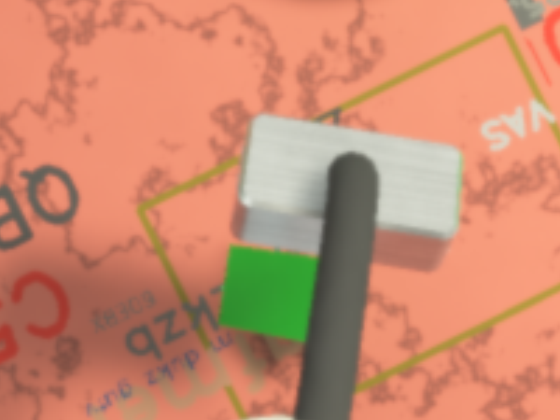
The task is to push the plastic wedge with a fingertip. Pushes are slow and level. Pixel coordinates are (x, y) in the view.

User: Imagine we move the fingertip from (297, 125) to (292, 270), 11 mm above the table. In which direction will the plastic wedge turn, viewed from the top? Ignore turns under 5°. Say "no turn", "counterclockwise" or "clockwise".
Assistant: no turn

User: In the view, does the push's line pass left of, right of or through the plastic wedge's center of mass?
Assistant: Through it

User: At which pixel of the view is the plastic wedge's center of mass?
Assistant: (292, 295)

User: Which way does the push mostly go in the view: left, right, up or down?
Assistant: down
